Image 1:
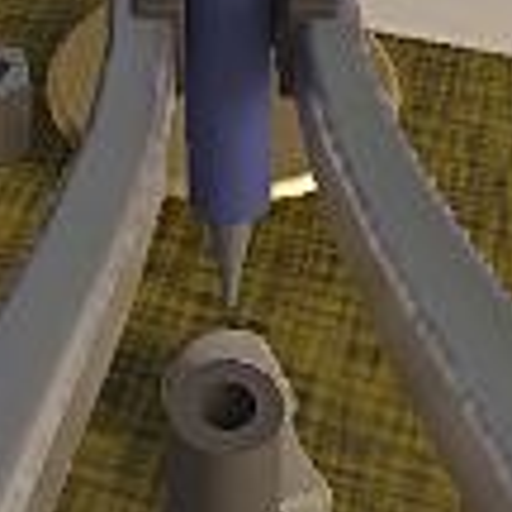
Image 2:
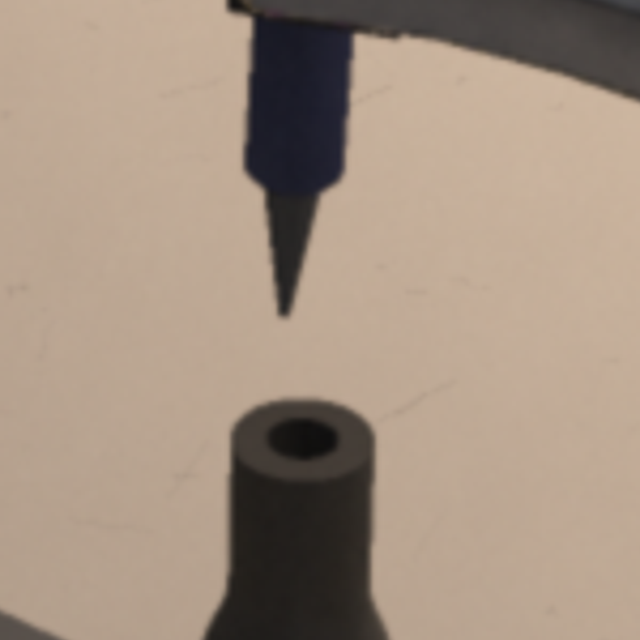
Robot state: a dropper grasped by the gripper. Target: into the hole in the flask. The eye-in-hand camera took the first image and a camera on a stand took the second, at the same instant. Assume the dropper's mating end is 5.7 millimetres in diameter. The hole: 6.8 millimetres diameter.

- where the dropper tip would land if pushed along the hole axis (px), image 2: [280, 437]
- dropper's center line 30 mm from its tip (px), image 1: [229, 89]
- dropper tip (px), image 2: [284, 315]
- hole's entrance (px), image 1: [226, 405]
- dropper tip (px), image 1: [229, 303]
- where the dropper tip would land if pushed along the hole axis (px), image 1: [226, 391]
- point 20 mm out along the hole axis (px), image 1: [230, 271]
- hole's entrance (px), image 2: [302, 438]
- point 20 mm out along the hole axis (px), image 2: [308, 254]

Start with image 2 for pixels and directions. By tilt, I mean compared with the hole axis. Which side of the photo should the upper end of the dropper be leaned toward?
The left.

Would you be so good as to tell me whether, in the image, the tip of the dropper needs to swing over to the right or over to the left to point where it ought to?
It needs to swing 2° over to the right.

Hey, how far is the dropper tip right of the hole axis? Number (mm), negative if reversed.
-2.0
